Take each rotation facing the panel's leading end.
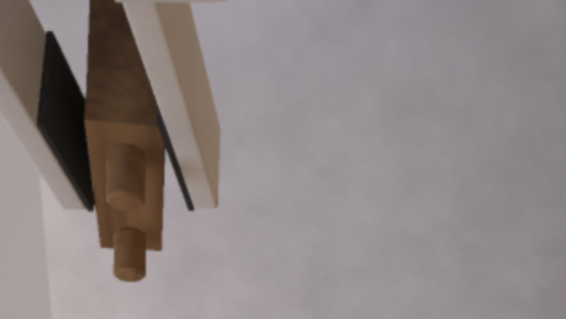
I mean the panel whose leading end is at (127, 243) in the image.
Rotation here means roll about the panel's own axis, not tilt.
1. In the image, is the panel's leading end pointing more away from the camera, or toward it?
Toward

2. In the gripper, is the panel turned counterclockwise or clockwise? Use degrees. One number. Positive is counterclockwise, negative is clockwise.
-13
